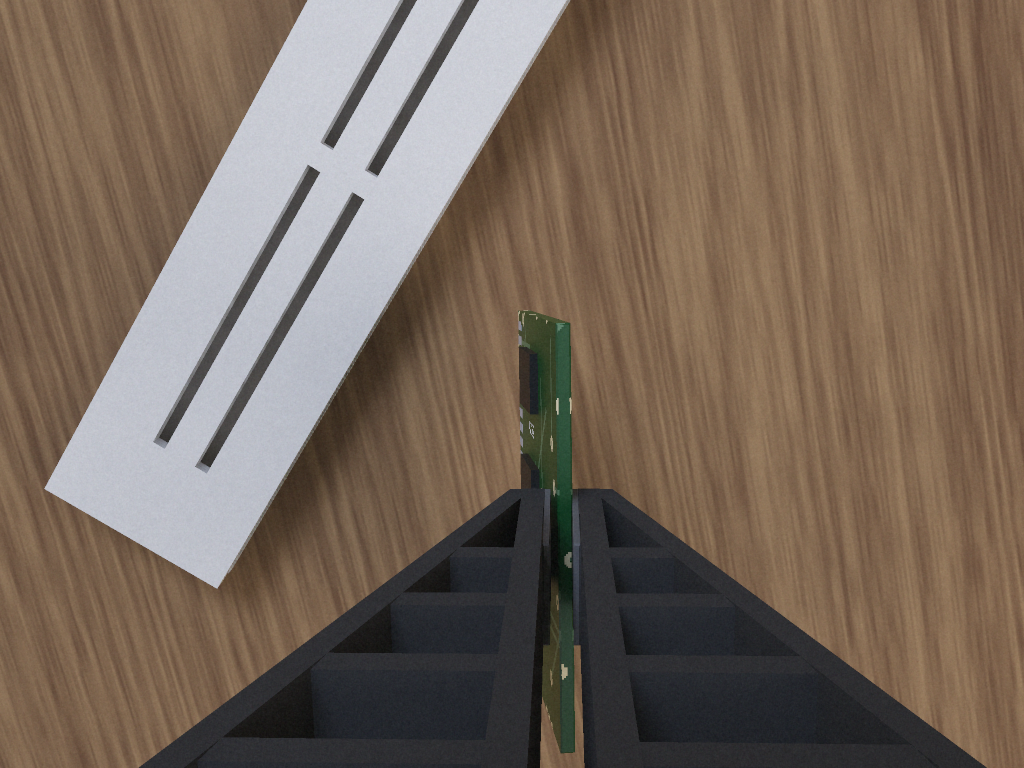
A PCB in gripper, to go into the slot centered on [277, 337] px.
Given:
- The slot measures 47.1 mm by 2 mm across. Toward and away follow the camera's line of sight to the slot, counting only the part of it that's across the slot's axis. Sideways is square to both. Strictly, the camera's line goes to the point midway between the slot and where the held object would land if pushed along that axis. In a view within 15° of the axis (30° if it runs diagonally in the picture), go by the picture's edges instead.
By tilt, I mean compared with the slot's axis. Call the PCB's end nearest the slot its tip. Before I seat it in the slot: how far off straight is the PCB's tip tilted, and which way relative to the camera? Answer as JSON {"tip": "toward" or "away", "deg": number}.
{"tip": "away", "deg": 10}
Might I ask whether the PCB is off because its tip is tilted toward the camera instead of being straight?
No
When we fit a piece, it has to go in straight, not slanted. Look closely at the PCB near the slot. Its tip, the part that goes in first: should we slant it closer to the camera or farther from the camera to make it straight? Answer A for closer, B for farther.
A
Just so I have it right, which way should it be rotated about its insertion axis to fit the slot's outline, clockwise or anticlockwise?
Clockwise
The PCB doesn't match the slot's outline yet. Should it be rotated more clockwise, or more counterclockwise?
It should be rotated more clockwise.
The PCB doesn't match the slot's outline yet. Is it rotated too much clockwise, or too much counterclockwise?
It's rotated too much counterclockwise.
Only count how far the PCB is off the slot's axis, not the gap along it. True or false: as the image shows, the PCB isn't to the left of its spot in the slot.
True
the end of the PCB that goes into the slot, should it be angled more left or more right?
right
